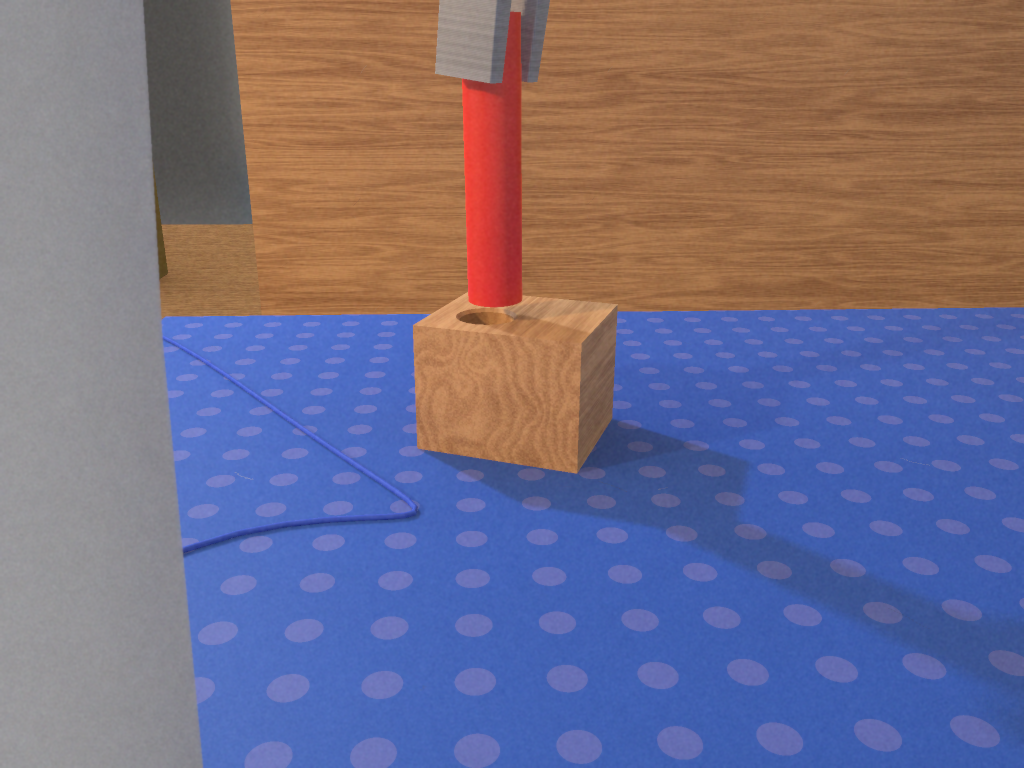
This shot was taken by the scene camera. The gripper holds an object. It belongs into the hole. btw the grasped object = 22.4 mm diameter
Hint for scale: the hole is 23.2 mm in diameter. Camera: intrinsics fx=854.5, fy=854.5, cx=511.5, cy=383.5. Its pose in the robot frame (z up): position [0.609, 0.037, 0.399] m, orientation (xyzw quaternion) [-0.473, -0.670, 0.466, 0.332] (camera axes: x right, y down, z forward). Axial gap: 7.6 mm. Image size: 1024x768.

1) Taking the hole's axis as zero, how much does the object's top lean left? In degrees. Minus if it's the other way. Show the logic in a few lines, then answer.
Tip at (495, 299)
50 mm back along its center line: (493, 177)
If it were straight, that would be at (495, 176)
The difference has a component of 1.8 px left
At about 2.53 px/mm, that's 1.8 / 2.53 = 0.7 mm
Its top leans asin(0.7 / 50) = 1° that way, so its tip points right
Final answer: 1
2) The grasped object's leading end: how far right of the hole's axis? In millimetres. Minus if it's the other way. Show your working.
Tip at (495, 299), hole at (486, 316)
Gap along the axis ≈ 7.6 mm
Pushed straight in, it lands at (495, 317)
Its miss has a component of 8.5 px right
Scale that way ≈ 2.38 px/mm
Offset = 8.5 / 2.38 = 3.6 mm
Final answer: 3.6
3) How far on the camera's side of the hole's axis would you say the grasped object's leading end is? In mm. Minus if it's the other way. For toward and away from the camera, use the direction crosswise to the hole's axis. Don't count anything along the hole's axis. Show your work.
Tip at (495, 299), hole at (486, 316)
Gap along the axis ≈ 7.6 mm
Pushed straight in, it lands at (495, 317)
Its miss has a component of 1.0 px toward the camera
Scale that way ≈ 0.65 px/mm
Offset = 1.0 / 0.65 = 1.5 mm
Final answer: 1.5
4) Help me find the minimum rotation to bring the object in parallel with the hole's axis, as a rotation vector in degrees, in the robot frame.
[0, -2, 0]
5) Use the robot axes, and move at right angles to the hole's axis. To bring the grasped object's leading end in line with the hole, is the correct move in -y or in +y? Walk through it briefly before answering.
Move right ≈ -3.6 mm, along [-0.36, 0.93, 0.00]
Move away from the camera ≈ 1.6 mm, along [-0.93, -0.36, 0.00]
y: -3.6 × 0.93 + 1.6 × -0.36 = -3.9 mm
Final answer: -y
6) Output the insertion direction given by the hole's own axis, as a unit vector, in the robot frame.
[0.00, 0.00, -1.00]
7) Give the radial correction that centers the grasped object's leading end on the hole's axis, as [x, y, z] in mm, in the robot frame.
[-0.2, -3.9, 0.0]
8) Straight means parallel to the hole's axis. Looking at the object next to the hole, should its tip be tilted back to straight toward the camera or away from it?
Its tip should be tilted back toward the camera.
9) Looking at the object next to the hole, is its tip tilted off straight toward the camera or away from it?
Its tip is tilted off away from the camera.
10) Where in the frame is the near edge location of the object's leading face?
(495, 307)
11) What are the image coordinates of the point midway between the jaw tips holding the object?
(488, 78)
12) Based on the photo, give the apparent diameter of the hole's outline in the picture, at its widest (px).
55
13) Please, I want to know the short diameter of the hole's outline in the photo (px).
15
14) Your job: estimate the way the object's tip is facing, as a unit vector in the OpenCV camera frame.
[0.01, 0.93, 0.37]
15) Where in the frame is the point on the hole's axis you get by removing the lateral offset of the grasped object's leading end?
(486, 298)
